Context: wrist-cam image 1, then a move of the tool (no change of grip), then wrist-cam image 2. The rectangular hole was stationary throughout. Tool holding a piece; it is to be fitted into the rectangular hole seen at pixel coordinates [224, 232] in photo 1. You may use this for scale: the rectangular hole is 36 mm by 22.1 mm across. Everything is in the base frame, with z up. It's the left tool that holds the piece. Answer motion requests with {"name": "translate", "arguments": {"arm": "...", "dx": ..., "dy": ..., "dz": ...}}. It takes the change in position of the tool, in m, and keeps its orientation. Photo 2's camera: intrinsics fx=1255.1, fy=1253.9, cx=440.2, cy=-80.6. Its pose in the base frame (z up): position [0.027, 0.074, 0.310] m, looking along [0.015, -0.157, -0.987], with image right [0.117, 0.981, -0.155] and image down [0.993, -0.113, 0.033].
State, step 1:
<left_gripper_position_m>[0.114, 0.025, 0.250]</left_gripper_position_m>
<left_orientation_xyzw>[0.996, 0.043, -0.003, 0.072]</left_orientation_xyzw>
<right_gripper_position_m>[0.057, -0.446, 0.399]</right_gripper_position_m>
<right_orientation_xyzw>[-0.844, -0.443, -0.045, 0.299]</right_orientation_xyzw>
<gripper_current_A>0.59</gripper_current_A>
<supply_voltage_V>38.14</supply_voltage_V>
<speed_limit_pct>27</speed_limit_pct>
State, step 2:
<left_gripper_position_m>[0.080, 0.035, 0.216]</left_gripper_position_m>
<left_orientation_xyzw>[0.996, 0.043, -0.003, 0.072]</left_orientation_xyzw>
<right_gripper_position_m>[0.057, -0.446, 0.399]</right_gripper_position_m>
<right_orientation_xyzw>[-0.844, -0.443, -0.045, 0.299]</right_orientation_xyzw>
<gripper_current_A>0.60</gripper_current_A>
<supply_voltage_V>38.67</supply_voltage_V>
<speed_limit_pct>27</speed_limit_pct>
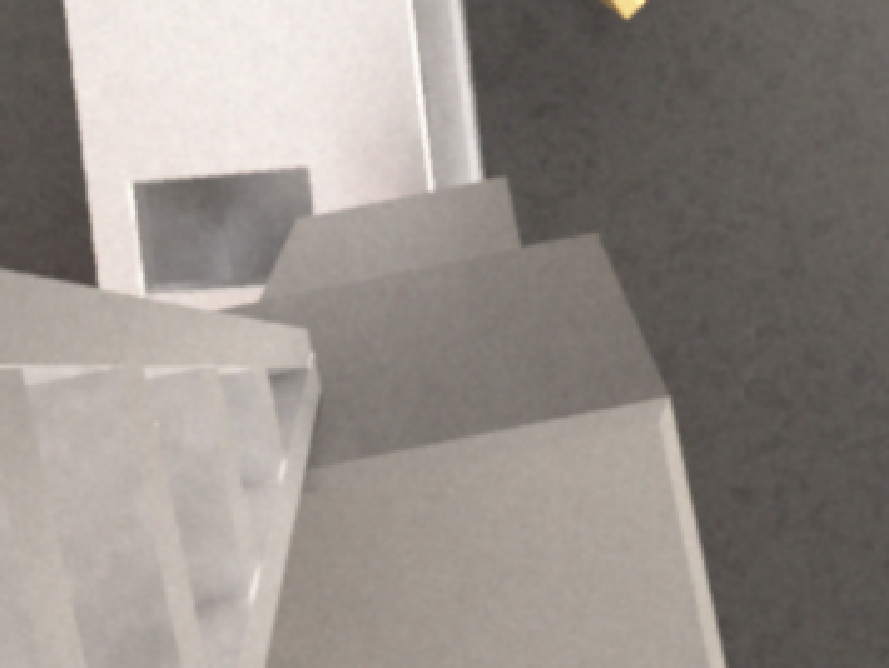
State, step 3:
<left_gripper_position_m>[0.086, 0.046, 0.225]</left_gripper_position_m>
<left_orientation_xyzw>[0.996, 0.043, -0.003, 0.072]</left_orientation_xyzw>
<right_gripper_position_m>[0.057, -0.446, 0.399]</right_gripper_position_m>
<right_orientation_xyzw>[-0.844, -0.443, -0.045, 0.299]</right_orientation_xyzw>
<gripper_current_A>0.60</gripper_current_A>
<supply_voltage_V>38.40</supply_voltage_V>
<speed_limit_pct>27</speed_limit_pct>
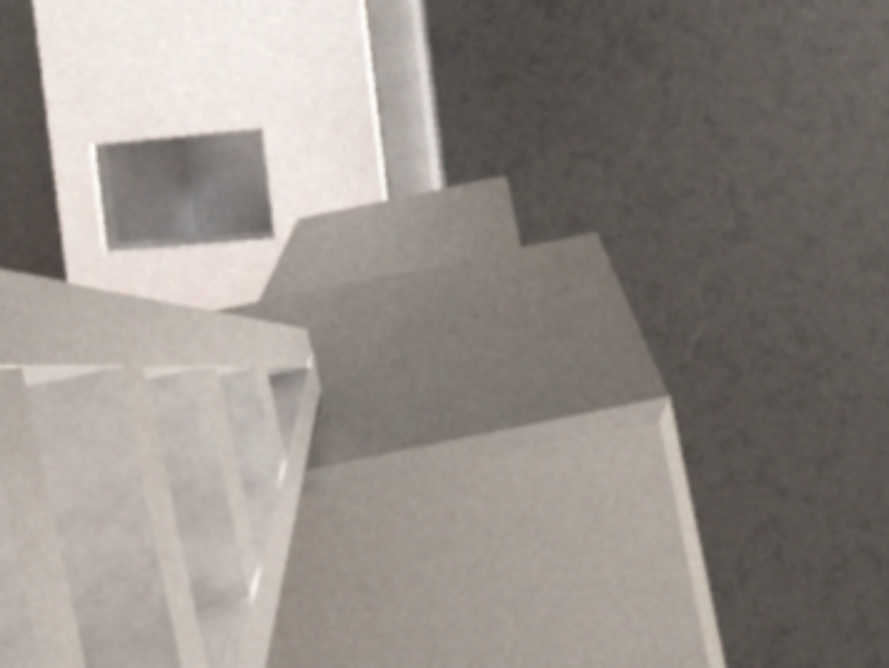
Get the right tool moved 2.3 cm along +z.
{"name": "translate", "arguments": {"arm": "right", "dx": 0.000, "dy": 0.000, "dz": 0.023}}
